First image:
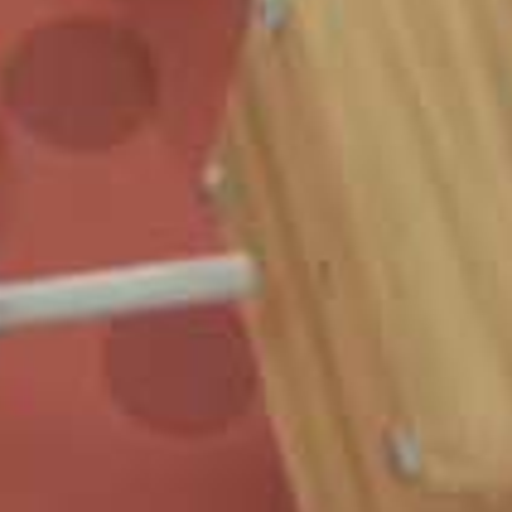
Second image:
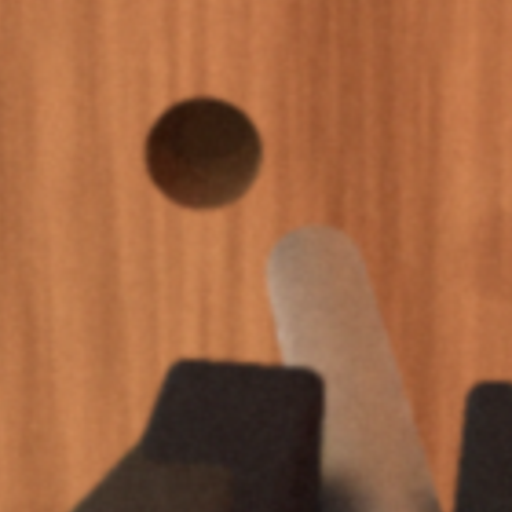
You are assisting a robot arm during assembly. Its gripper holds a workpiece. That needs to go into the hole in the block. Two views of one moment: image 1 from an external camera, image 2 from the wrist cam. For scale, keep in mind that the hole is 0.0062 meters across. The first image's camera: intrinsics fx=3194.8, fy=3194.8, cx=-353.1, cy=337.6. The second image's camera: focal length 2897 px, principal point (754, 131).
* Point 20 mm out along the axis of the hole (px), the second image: (202, 244)
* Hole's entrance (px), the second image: (203, 154)
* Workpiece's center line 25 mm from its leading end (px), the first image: (26, 305)
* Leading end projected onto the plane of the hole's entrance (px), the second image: (311, 241)
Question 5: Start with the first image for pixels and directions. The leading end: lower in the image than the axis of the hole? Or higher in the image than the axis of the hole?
Higher
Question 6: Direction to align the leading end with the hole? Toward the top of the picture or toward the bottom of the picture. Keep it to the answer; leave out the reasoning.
Down
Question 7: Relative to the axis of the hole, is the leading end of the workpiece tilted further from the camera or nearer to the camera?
Nearer
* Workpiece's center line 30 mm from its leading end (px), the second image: (372, 490)
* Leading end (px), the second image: (315, 271)
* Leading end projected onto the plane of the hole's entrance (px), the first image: (304, 264)
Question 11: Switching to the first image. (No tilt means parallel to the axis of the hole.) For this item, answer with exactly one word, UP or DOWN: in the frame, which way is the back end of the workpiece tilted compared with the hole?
UP
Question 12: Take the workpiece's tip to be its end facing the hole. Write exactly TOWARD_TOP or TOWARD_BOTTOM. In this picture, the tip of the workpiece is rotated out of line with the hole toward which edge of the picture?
TOWARD_BOTTOM
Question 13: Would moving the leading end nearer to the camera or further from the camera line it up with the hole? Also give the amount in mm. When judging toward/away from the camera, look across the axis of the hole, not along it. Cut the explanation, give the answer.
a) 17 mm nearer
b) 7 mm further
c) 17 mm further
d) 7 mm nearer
d
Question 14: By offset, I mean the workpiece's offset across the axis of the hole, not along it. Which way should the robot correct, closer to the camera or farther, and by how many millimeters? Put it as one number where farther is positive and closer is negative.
-7 mm
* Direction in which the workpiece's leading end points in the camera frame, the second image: [-0.22, -0.26, 0.94]
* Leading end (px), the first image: (248, 274)
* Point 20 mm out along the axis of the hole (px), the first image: (146, 314)
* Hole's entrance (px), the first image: (324, 283)
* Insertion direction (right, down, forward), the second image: [-0.18, -0.20, 0.96]
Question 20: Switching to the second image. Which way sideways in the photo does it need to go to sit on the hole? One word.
left
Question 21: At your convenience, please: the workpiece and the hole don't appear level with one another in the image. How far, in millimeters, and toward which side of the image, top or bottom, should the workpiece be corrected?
Toward the top, 5 mm
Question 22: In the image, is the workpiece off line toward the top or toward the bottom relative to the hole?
Toward the bottom
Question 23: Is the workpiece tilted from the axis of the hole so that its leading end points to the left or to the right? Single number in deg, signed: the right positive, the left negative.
-3
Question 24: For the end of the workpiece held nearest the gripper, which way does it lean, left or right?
right
